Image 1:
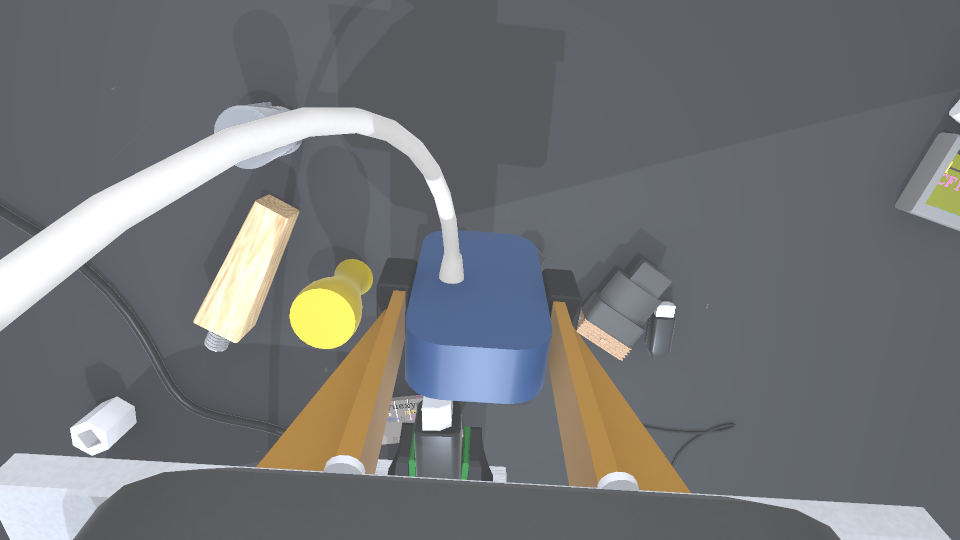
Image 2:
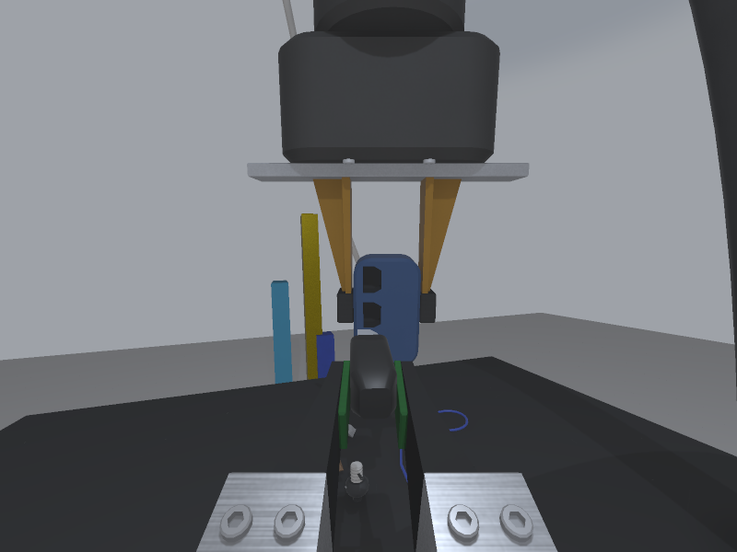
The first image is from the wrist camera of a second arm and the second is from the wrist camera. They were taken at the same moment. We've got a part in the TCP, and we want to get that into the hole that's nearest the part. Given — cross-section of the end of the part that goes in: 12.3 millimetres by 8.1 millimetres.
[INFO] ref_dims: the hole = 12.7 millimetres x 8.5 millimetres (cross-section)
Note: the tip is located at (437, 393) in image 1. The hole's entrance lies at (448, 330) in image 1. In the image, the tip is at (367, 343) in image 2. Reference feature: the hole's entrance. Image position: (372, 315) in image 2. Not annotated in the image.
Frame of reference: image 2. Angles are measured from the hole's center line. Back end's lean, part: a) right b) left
a
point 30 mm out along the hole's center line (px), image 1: (443, 414)
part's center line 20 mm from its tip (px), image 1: (439, 442)
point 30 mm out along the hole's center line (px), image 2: (373, 341)
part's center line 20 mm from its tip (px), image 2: (370, 367)
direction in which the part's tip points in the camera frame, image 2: [-0.05, -0.20, 0.98]
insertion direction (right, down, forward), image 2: [0.00, -0.21, 0.98]
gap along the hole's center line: 25 mm
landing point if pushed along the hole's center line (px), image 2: (367, 321)
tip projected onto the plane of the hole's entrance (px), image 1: (441, 322)
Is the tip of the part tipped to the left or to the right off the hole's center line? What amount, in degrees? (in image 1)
3 degrees left
